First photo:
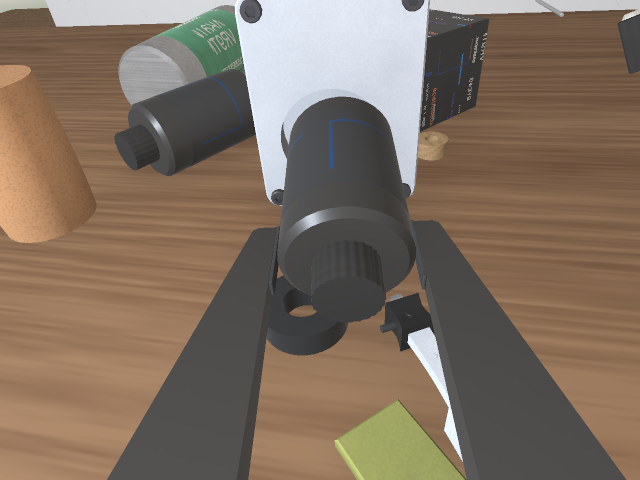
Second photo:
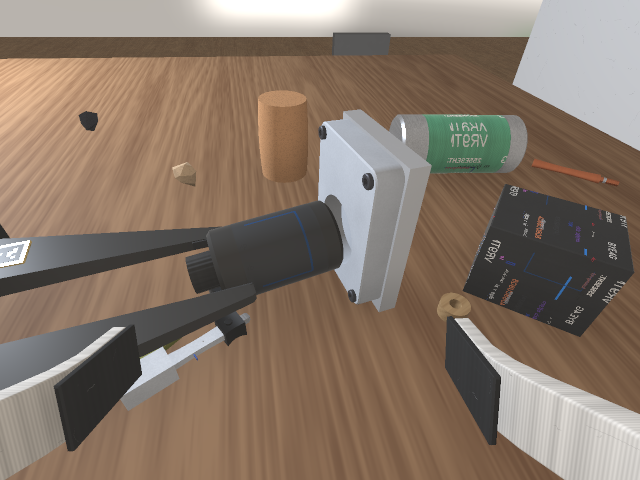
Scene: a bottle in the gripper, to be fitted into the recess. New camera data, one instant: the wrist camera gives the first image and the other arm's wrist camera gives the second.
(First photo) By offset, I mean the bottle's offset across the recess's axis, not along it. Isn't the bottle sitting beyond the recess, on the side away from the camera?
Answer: No

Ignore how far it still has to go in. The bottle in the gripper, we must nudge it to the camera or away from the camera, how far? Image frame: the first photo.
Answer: Away from the camera, 1.2 mm.

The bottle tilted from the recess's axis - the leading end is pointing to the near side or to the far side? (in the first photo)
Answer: Near side

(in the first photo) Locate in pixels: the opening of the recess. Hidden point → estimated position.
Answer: (331, 139)

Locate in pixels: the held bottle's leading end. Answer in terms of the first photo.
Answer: (340, 142)

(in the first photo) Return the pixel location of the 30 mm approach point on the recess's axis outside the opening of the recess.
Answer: (331, 181)

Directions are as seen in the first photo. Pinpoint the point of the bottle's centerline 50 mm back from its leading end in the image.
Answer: (345, 236)

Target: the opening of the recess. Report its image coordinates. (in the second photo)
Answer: (336, 229)

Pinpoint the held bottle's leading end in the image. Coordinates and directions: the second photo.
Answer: (330, 233)

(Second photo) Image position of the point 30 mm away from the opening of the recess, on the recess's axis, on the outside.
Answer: (283, 241)

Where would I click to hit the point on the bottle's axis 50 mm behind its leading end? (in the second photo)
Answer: (238, 261)

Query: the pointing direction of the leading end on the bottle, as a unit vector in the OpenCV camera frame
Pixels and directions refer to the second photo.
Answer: [0.93, -0.28, 0.24]

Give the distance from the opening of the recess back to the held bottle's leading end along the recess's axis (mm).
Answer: 4.7 mm

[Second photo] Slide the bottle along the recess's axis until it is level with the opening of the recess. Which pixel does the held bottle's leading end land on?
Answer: (338, 231)

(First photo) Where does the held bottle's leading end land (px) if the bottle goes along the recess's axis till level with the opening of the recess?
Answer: (340, 136)

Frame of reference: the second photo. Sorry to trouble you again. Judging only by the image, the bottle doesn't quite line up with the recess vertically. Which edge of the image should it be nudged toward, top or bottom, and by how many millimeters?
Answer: Top, 1.4 mm
